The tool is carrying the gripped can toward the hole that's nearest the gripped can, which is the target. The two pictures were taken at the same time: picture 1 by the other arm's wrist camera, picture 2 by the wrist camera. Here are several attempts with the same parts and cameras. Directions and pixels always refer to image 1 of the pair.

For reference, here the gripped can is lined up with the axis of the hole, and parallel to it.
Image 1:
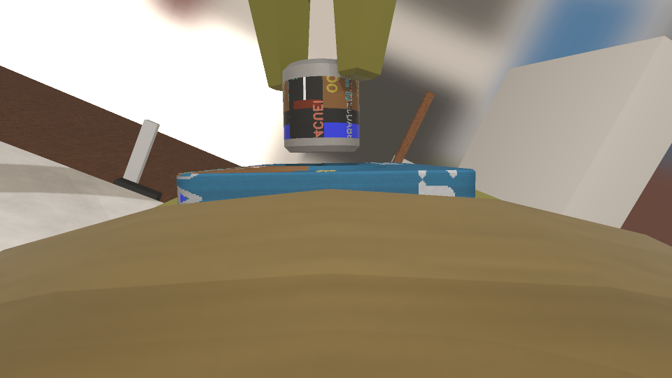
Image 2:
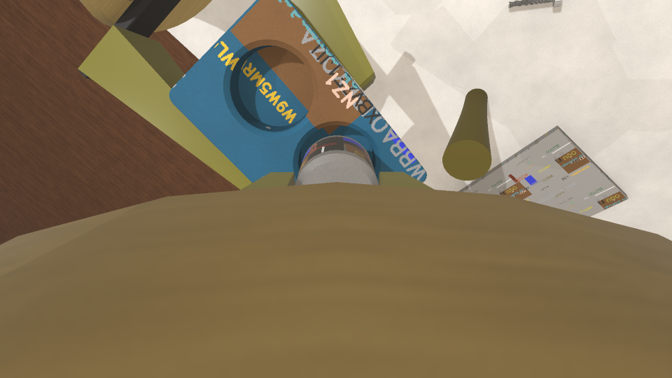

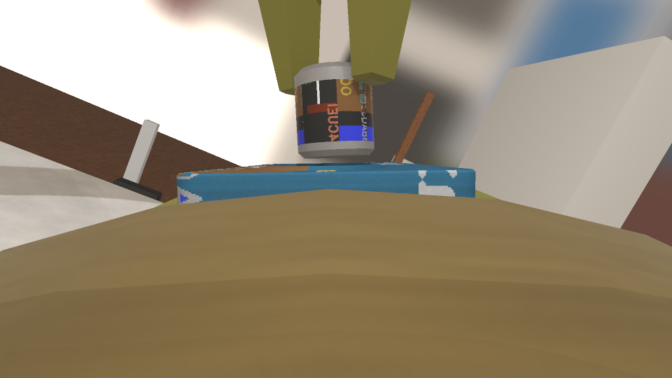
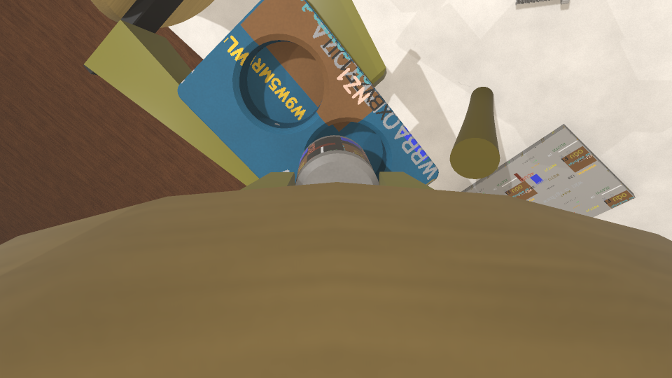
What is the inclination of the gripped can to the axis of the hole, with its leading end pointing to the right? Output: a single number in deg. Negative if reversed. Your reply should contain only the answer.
+2
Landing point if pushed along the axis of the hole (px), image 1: [336, 164]
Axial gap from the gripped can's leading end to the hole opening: 2.9 mm

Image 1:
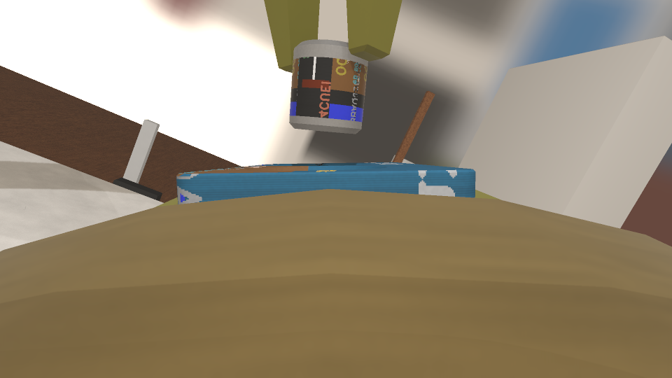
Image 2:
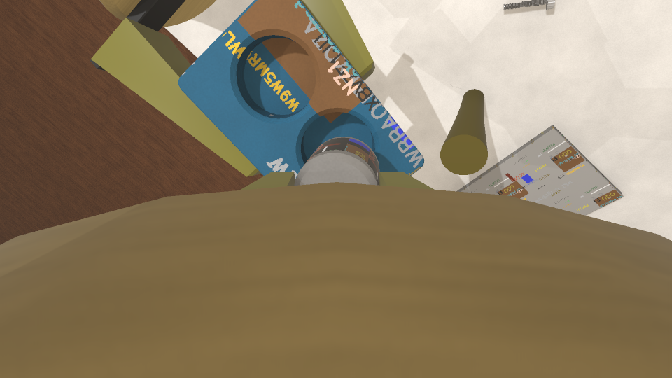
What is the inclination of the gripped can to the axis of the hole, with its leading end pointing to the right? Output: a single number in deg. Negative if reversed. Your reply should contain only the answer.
-6
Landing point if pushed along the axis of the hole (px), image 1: [325, 164]
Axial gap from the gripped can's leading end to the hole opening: 12.8 mm
